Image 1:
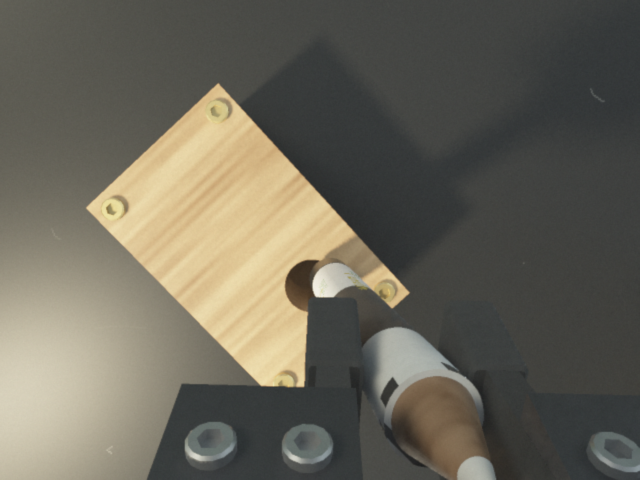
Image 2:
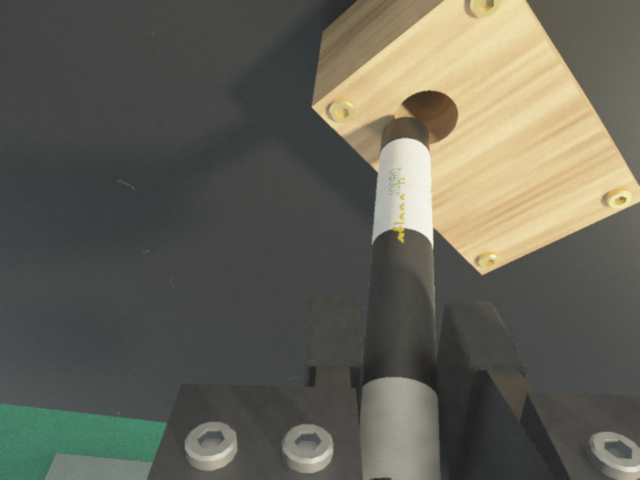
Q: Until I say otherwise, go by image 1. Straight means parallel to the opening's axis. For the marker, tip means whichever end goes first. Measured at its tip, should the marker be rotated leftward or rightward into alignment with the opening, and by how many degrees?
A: Rightward, 3.7°
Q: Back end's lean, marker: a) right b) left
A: a
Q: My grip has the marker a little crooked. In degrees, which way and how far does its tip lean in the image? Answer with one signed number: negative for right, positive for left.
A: 3.7°
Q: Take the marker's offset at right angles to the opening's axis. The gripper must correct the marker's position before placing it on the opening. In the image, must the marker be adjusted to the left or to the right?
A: To the left
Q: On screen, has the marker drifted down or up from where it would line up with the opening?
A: Up
